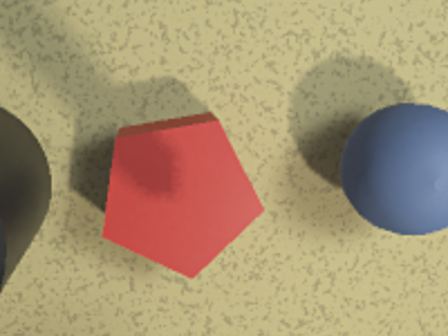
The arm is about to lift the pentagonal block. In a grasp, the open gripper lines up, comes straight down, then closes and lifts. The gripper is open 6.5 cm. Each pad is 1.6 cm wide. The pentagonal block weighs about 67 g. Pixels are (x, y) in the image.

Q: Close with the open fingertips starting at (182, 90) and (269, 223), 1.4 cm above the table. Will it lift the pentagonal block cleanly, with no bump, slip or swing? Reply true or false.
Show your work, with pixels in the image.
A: Way in: clear.
The fingers overlap it by 1.4 cm from their tips.
Width at the pads: 4.6 cm
Once gripped, the pads press on it about 20° from head-on.
Weight: about 67 g
Center of mass: (177, 189), 2.3 cm horizontally from the middle of where it's gripped
The pads can hold that.
Answer: true
